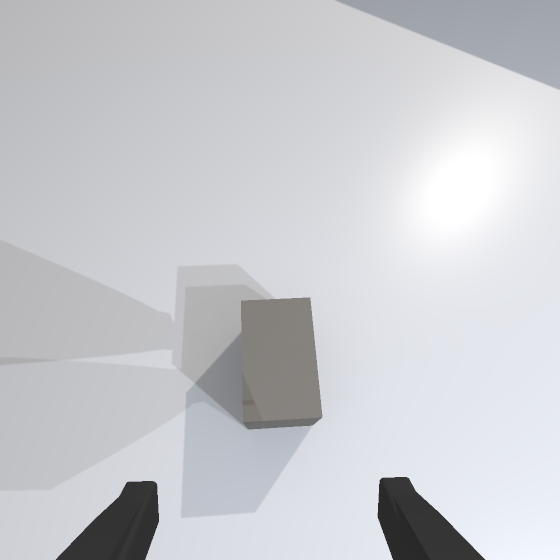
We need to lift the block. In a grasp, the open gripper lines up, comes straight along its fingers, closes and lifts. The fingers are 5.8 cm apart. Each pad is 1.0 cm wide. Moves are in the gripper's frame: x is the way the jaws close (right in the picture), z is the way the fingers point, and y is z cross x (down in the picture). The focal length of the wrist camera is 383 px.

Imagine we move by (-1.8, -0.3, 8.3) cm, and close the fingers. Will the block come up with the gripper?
No
